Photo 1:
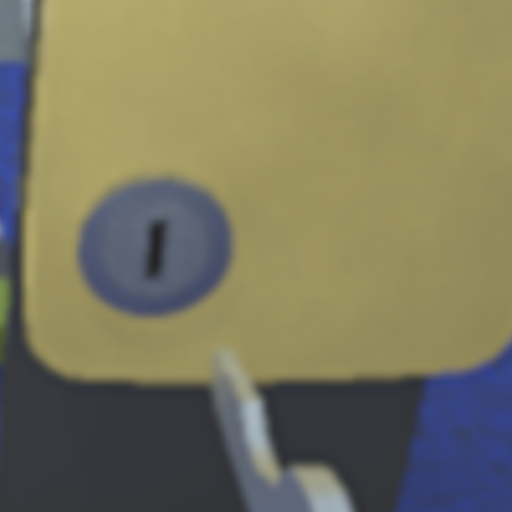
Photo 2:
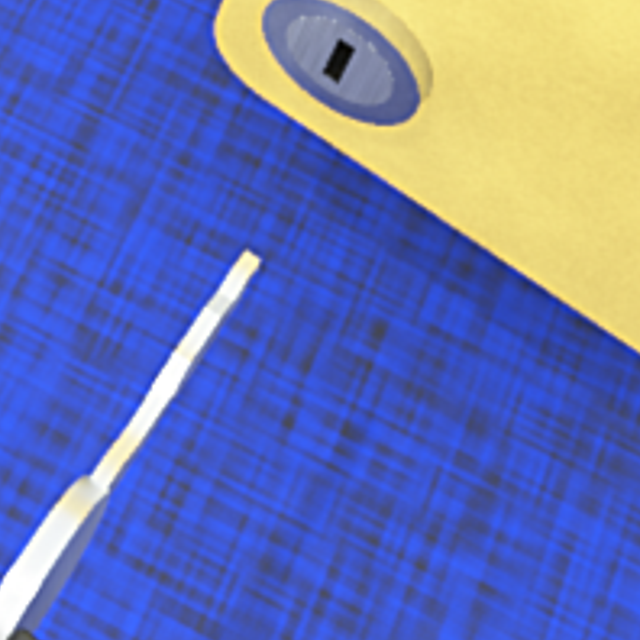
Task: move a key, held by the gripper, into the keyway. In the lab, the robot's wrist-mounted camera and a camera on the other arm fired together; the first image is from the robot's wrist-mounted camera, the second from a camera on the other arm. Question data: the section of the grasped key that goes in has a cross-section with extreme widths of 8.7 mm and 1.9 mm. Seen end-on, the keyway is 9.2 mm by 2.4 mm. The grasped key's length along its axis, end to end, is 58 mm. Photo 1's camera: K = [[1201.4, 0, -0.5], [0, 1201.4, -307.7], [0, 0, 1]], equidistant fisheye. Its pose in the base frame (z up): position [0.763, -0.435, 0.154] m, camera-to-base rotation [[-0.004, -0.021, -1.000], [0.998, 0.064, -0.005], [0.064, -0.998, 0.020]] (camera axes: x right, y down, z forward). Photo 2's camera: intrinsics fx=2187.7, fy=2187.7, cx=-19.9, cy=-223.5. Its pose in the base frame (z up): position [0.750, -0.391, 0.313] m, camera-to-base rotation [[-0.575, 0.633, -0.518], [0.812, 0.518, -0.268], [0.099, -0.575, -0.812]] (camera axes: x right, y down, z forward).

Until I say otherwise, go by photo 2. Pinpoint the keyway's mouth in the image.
[339, 60]

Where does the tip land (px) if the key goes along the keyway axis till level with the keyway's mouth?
[371, 91]

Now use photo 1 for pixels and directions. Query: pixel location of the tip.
[221, 359]

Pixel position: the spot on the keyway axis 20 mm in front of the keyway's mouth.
[172, 316]

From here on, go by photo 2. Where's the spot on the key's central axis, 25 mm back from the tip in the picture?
[136, 433]

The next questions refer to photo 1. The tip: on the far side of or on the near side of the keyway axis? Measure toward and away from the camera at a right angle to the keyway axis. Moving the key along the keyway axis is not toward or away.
far side

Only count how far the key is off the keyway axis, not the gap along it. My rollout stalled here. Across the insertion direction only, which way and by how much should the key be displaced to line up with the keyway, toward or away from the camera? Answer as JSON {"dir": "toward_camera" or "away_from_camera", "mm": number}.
{"dir": "toward_camera", "mm": 3.3}

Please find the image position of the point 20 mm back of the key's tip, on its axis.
[254, 450]

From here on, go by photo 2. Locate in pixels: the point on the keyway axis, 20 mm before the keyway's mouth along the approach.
[252, 179]

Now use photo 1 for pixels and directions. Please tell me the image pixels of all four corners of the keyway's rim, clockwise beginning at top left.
[150, 220], [168, 221], [161, 279], [144, 278]

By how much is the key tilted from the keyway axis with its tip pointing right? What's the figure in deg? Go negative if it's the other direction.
-1.4

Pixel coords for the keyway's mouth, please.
[156, 250]

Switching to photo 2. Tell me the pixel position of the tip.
[251, 260]

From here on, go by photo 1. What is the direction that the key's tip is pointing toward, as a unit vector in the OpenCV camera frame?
[-0.01, 0.02, 1.00]

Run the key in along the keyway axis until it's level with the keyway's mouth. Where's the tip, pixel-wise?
[191, 261]

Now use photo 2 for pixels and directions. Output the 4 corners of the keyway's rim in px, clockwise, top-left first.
[339, 37], [356, 48], [338, 84], [322, 72]
